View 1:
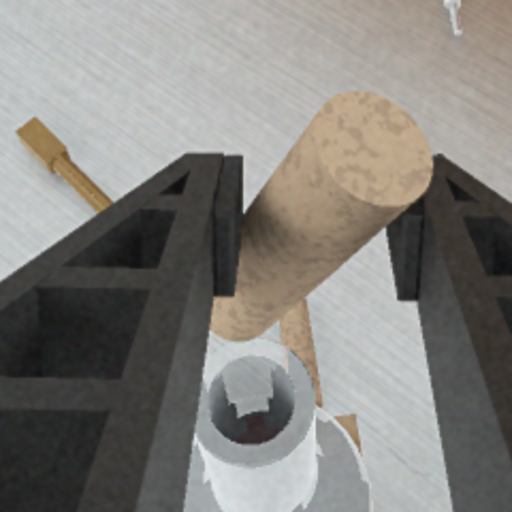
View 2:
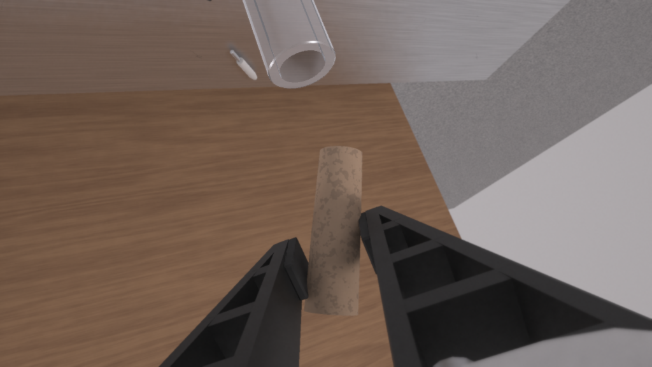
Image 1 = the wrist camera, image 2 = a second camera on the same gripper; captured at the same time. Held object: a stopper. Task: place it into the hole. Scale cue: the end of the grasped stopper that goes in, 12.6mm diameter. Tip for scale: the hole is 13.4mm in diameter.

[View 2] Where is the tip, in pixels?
(341, 152)
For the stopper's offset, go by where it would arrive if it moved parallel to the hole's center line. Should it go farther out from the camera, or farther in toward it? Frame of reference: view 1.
Farther in toward the camera, 5.7 mm.
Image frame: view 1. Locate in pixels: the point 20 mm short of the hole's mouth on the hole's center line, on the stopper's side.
(243, 356)
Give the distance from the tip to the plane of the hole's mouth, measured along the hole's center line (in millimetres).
25.7 mm
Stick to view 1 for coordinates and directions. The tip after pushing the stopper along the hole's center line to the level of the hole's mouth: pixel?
(245, 362)
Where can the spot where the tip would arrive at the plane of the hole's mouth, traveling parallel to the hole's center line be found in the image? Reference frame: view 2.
(311, 75)
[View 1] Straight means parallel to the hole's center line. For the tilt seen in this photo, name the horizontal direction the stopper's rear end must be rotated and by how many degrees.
Left, 24°
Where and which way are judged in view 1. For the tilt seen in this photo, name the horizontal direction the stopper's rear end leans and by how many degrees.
Right, 24°
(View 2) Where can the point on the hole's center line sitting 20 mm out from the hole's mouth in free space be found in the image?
(325, 128)
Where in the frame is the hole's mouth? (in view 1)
(251, 399)
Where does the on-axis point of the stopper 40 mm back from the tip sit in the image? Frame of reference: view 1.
(368, 152)
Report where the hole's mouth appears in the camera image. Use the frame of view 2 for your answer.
(302, 67)
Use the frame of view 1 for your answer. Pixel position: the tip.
(235, 300)
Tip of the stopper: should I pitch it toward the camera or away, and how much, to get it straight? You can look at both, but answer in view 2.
Away, 4°
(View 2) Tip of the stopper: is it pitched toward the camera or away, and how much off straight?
Toward, 4°
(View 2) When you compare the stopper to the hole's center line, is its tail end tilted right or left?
Left
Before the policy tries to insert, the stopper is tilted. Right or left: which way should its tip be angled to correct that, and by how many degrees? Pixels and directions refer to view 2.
Left, 23 degrees
